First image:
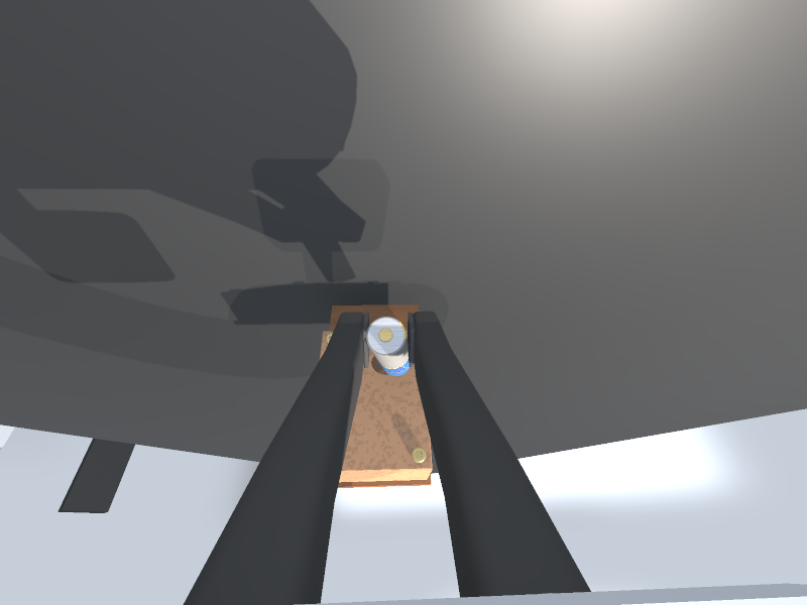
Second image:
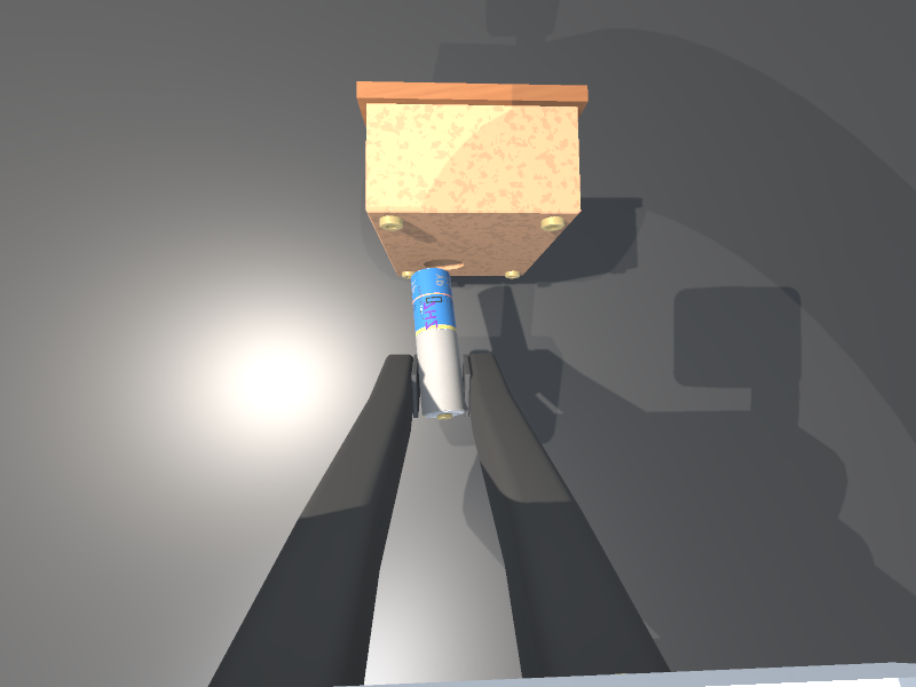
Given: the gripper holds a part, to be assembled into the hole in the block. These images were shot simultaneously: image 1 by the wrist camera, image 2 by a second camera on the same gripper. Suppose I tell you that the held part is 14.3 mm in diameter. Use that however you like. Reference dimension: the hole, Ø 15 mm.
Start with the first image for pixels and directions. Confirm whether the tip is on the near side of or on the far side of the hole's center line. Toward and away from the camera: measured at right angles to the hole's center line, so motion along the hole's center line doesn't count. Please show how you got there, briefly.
The first image: tip at (396, 361), hole at (386, 360)
The second image: tip at (430, 276), hole at (443, 264)
Let g be the gap along the axis, d the offset away from the first image's camera, and s the offset to the right in the first image
s ≈ 5.0 mm
In the first image it looks -0.4 mm out along the axis: 0.43 g + 0.9 d - 0.03 s = -0.4
In the second image it looks 4.3 mm out along the axis: 0.97 g + 0.25 d - 0.01 s = 4.3
Solving: g = 5.2 mm, d = -2.8 mm
=> Near side

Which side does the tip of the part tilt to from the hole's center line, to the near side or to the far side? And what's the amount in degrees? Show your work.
If it were straight, the part would be seen about 26° from end-on
It's seen about 11° from end-on
Its rear end leans 26 - 11 = 15° to the near side, so its tip points to the far side
=> Far side, 15°

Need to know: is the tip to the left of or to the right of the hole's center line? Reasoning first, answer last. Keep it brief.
Tip at (396, 361), hole at (386, 360)
Gap along the axis ≈ 5.3 mm
Pushed straight in, it lands at (396, 366)
Its miss has a component of 10.0 px right
Scale that way ≈ 1.99 px/mm
Offset = 10.0 / 1.99 = 5.0 mm
=> Right

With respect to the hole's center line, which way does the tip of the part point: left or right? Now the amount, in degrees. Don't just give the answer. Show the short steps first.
Tip at (396, 361)
50 mm back along its center line: (385, 335)
If it were straight, that would be at (398, 301)
The difference has a component of 12.2 px left
At about 2.78 px/mm, that's 12.2 / 2.78 = 4.4 mm
Its rear end leans asin(4.4 / 50) = 5° that way, so its tip points right
=> Right, 5°
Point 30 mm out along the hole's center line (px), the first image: (385, 330)
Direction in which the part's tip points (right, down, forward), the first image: [0.06, 0.35, 0.93]
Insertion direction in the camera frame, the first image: [-0.03, 0.59, 0.81]
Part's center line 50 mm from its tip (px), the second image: (444, 414)
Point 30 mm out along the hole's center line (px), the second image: (444, 345)
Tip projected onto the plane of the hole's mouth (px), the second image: (430, 262)
